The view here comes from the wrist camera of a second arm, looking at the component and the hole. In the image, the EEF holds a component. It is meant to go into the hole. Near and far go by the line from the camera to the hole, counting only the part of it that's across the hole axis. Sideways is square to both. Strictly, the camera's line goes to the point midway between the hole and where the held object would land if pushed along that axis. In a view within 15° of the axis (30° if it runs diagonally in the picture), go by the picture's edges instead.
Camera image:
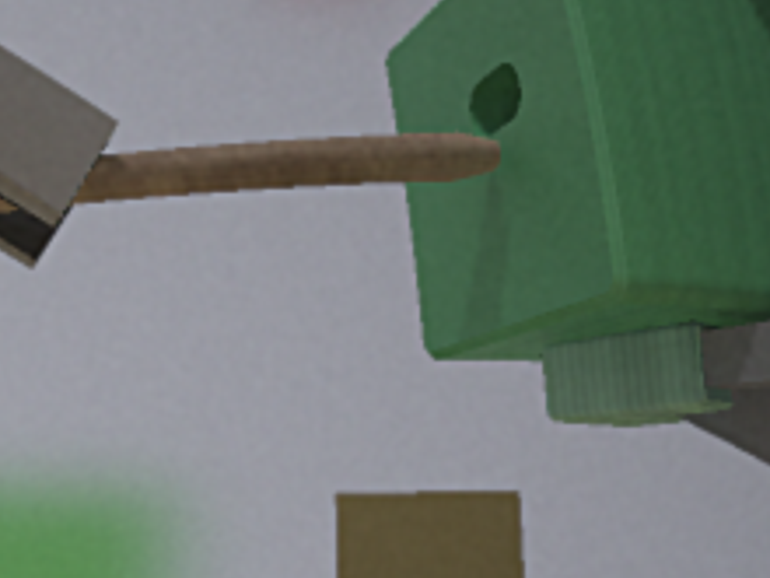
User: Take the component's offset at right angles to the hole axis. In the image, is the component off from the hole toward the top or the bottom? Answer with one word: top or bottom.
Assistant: bottom

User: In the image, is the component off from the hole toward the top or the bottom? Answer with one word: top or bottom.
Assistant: bottom

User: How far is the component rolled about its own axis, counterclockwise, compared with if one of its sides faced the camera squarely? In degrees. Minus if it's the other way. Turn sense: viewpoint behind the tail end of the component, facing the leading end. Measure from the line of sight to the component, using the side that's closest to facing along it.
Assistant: 14.2

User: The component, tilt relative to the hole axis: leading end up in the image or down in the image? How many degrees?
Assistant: 5.4 degrees up

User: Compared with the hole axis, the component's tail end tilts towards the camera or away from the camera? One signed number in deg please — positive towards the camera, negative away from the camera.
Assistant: -17.4

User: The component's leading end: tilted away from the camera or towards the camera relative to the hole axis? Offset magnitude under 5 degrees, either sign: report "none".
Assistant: Towards
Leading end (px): (495, 156)
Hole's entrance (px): (494, 101)
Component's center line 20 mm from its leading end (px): (289, 164)
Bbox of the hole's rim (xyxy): [469, 62, 520, 137]
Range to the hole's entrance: 11.8 cm
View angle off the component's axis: 78.2 degrees
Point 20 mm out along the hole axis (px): (301, 88)

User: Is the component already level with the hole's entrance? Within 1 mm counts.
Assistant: Yes
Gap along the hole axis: 0.9 mm
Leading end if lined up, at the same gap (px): (486, 100)
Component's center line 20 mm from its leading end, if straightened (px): (300, 146)
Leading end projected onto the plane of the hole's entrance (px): (503, 157)
